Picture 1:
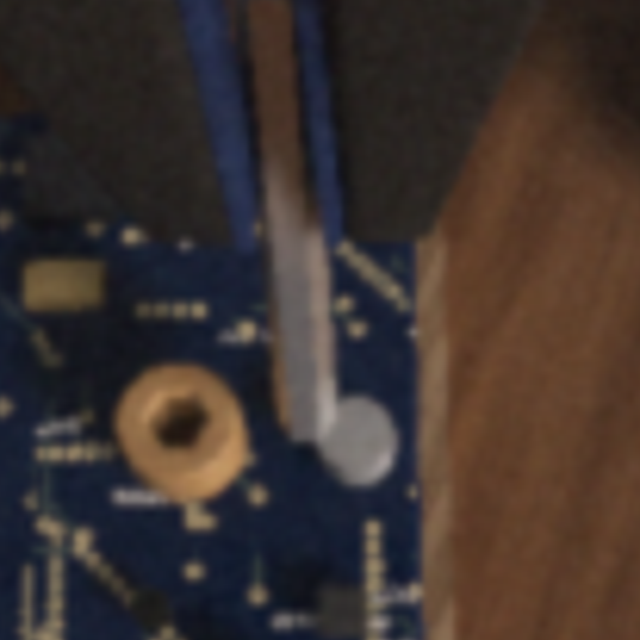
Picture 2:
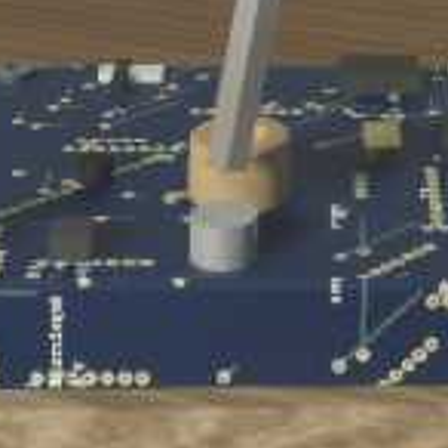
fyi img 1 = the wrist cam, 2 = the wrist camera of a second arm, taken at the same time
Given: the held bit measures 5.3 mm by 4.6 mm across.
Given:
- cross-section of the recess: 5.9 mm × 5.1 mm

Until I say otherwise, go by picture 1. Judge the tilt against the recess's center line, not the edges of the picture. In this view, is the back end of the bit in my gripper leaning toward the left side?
No

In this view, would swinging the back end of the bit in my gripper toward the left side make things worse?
No

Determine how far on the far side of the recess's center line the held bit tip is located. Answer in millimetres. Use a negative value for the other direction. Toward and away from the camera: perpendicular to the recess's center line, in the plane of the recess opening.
-4.5

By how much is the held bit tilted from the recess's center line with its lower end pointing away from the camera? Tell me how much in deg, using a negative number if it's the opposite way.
-9.0

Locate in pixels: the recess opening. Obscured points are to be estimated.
(176, 419)

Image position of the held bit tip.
(308, 420)

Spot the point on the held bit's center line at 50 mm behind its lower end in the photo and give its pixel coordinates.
(278, 70)

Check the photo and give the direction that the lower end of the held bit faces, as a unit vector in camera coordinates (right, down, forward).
[-0.01, 0.40, 0.92]

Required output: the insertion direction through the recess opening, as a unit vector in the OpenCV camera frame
[0.00, 0.24, 0.97]

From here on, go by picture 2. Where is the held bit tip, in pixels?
(226, 163)

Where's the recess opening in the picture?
(240, 133)

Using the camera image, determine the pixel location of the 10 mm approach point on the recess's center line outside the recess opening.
(241, 52)

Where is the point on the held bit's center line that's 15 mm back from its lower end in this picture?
(251, 37)

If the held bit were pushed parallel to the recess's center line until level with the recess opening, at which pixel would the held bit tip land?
(226, 177)

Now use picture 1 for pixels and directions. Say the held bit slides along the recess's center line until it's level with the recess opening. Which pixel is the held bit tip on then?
(309, 426)
